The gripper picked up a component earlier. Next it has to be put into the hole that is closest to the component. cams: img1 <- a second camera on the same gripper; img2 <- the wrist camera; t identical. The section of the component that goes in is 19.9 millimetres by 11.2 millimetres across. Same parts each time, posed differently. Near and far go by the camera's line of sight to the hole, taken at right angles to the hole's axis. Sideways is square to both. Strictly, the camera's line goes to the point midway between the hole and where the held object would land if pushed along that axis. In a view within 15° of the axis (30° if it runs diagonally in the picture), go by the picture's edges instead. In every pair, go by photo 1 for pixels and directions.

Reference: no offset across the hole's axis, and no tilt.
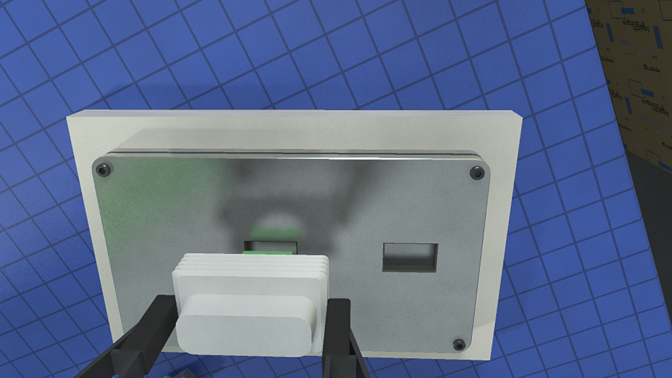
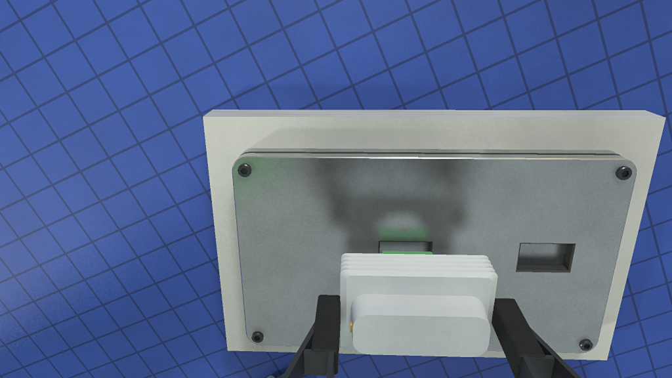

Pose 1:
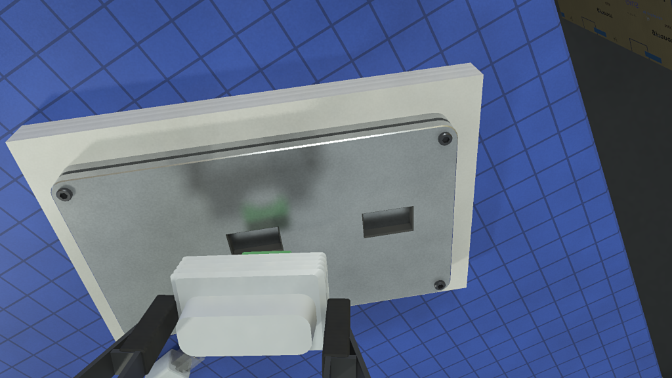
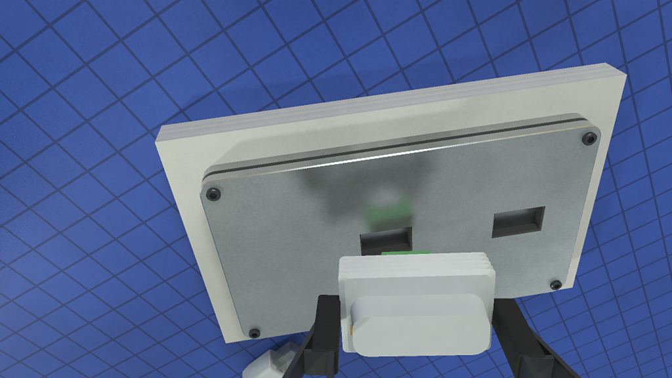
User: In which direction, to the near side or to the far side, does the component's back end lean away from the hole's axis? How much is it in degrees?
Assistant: near side, 12°
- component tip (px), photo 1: [268, 262]
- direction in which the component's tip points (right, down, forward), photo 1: [0.05, -0.35, 0.93]
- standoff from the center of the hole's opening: 12.3 mm

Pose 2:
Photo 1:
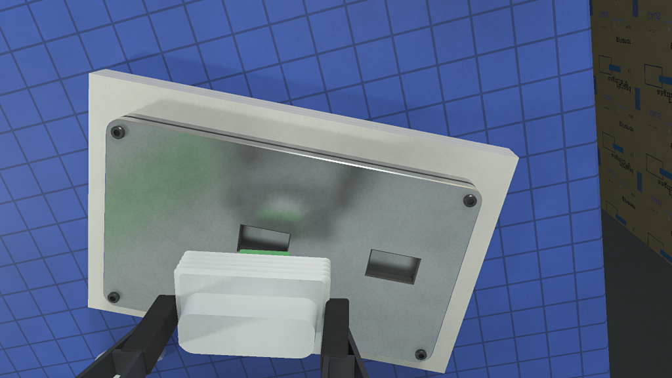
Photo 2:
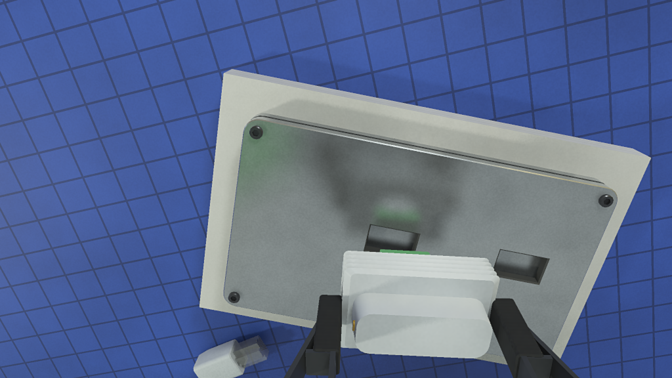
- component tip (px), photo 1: [265, 262]
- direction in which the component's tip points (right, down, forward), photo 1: [-0.01, -0.36, 0.93]
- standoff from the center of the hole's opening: 15.5 mm
